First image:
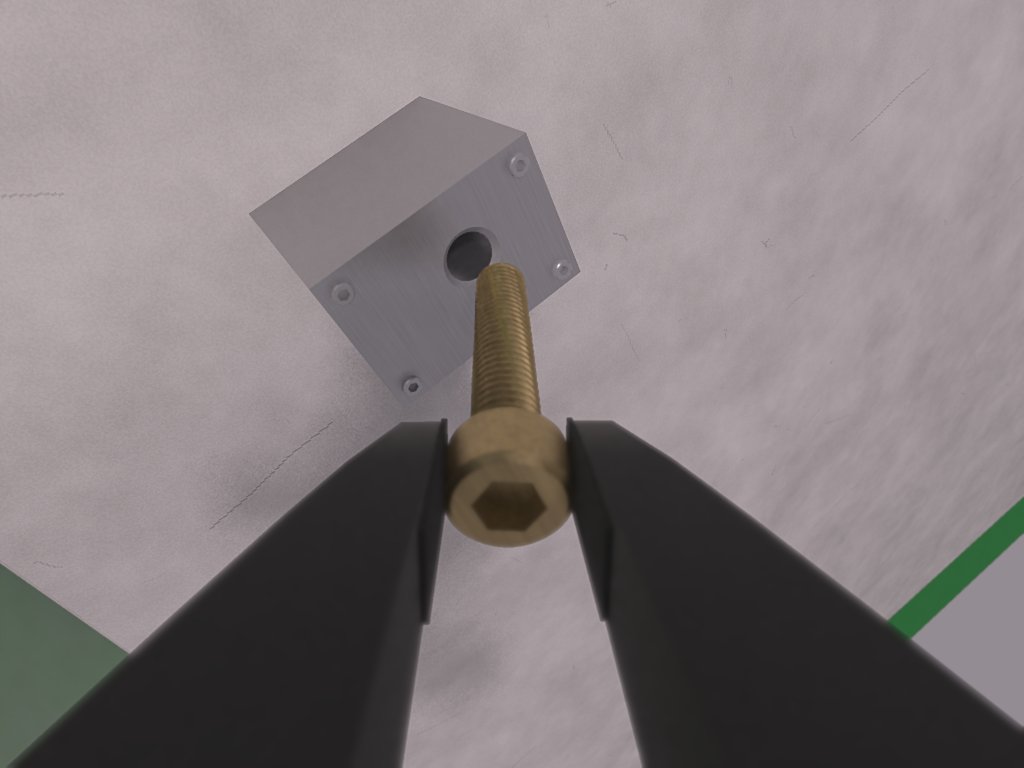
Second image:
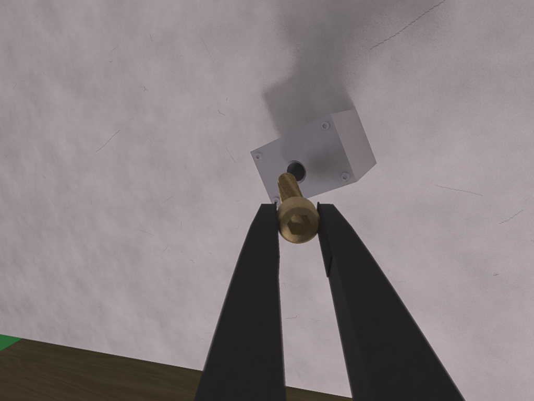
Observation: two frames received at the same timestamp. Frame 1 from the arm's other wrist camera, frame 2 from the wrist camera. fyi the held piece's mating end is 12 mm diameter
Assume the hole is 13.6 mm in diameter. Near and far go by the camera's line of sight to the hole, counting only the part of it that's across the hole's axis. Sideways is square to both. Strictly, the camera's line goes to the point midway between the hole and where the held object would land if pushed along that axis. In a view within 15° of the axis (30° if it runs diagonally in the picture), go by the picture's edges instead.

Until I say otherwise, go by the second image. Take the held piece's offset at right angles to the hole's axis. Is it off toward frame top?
No

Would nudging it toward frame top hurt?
No

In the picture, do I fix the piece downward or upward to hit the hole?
Fix it upward in the picture.

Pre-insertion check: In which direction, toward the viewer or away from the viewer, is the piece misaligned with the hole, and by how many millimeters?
Toward the viewer, 2.2 mm

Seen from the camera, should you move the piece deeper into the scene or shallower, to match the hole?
Deeper

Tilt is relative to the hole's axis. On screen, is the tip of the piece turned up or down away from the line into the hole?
up

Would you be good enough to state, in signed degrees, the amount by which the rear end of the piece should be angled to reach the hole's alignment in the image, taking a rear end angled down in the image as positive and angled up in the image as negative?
-15°

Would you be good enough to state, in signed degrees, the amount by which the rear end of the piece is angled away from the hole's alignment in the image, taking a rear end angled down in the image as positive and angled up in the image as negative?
+15°

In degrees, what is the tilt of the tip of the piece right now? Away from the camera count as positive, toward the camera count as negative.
+26°

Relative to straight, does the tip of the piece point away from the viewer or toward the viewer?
away

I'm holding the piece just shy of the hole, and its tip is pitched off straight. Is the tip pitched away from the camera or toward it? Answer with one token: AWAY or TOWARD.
AWAY
